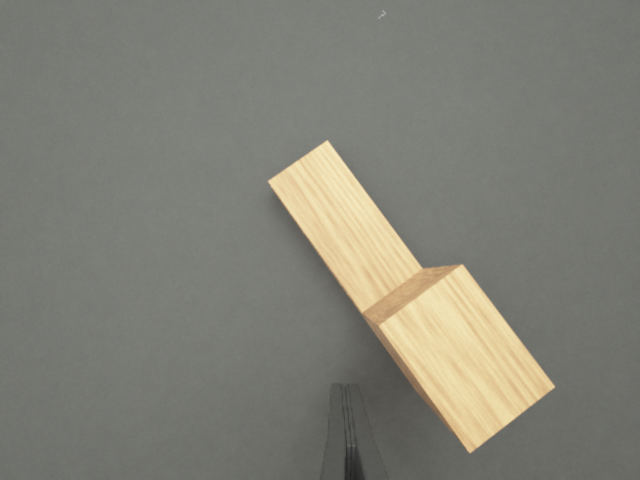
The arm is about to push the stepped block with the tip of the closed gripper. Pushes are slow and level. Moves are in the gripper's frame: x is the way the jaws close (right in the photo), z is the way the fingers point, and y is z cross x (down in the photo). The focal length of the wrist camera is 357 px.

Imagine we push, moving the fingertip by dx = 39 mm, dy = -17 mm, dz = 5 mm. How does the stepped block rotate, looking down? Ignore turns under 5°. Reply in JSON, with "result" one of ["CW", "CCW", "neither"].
{"result": "CCW"}
